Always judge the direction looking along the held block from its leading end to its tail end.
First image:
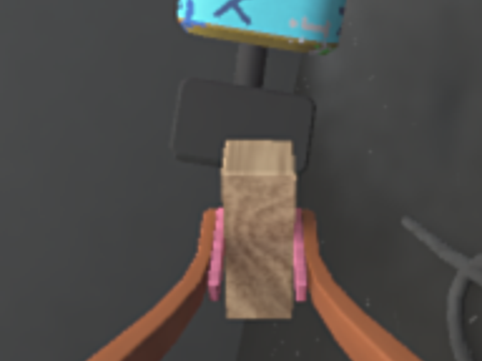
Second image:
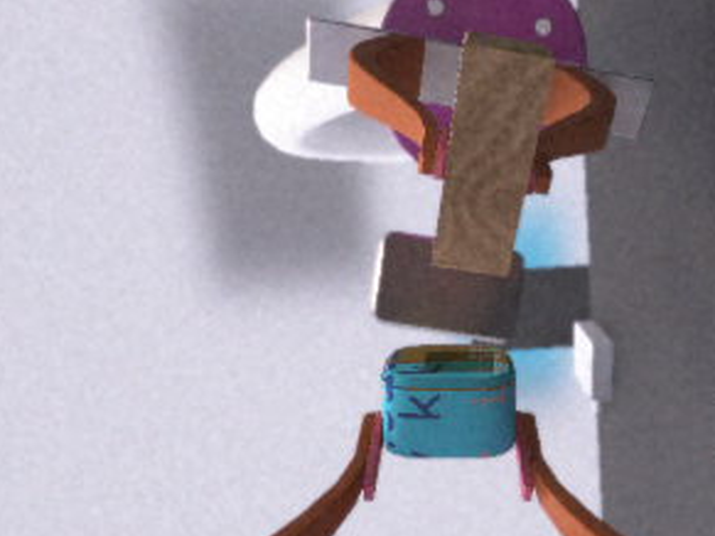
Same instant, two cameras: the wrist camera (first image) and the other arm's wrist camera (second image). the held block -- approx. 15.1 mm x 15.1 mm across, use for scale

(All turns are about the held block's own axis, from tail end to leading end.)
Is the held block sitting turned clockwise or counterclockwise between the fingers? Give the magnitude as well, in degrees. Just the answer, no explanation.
0°
